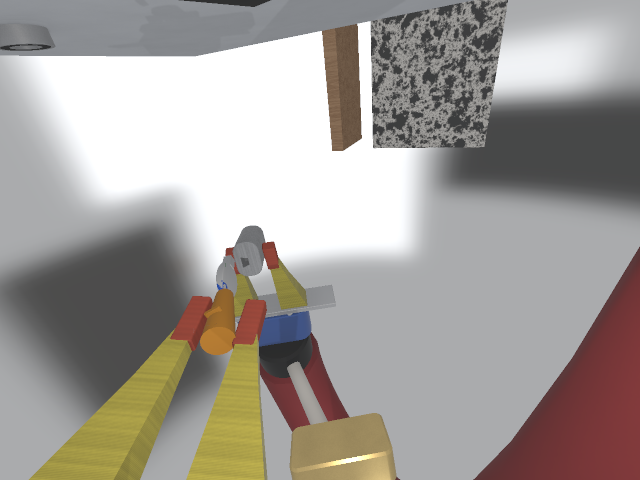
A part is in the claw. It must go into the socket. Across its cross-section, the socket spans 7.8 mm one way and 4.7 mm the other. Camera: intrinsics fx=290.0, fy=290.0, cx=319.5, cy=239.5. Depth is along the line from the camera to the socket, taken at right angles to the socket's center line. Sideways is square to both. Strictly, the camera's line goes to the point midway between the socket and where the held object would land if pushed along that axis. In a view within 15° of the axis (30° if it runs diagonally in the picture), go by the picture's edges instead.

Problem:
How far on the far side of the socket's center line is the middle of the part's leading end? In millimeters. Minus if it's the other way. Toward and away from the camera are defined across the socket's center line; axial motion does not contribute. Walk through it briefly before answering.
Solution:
Tip at x=229, y=259, socket at x=245, y=262
Gap along the axis ≈ 9.7 mm
Pushed straight in, it lands at x=232, y=252
Its miss has a component of 4.5 px closer to the camera
Scale that way ≈ 1.33 px/mm
Offset = 4.5 / 1.33 = 3.4 mm
Answer: -3.4

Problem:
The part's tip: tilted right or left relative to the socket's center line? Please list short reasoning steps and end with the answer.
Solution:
Tip at x=229, y=259
50 mm back along its center line: x=223, y=301
If it were straight, that would be at x=208, y=304
The difference has a component of 13.1 px right
At about 2.15 px/mm, that's 13.1 / 2.15 = 6.1 mm
Its rear end leans asin(6.1 / 50) = 7° that way, so its tip points left
Answer: Left

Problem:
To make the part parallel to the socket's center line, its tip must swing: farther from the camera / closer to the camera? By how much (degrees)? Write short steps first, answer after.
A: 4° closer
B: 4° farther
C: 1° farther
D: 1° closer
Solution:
Tip at x=229, y=259
50 mm back along its center line: x=223, y=301
If it were straight, that would be at x=208, y=304
The difference has a component of 6.8 px closer to the camera
At about 1.76 px/mm, that's 6.8 / 1.76 = 3.9 mm
Its rear end leans asin(3.9 / 50) = 4° that way, so its tip points farther from the camera
Answer: A

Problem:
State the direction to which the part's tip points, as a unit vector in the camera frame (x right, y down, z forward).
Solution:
[-0.22, -0.35, 0.91]

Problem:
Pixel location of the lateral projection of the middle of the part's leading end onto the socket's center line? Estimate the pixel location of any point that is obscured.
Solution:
x=242, y=268
